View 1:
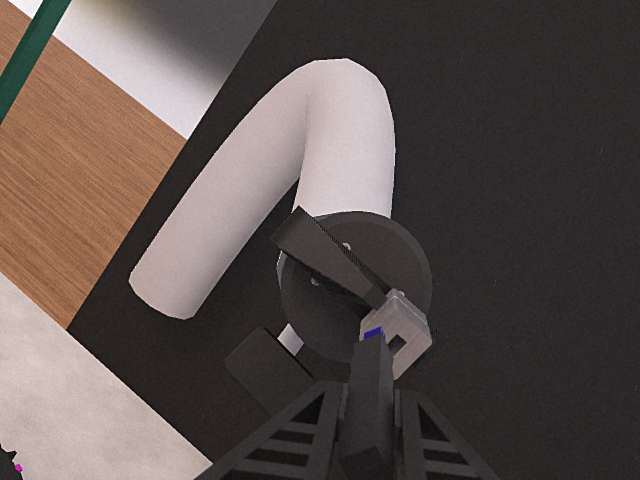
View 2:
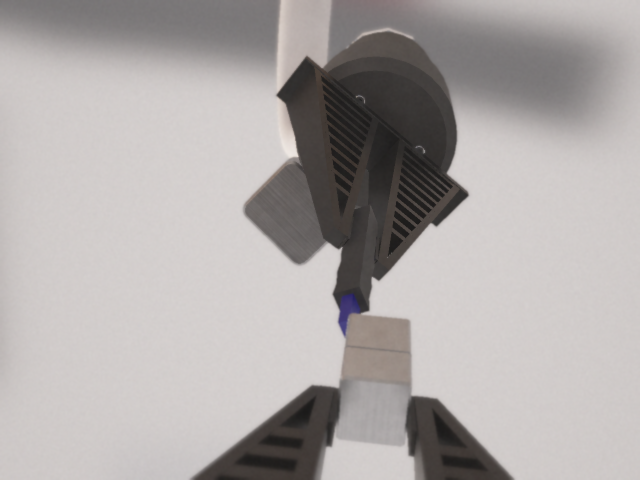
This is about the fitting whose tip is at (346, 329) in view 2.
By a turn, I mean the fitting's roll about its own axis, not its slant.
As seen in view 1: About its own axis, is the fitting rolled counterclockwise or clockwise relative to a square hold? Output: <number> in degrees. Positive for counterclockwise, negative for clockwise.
30

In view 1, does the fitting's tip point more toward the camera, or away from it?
Away

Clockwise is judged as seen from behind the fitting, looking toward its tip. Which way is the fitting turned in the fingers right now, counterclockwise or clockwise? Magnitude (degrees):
30° counterclockwise
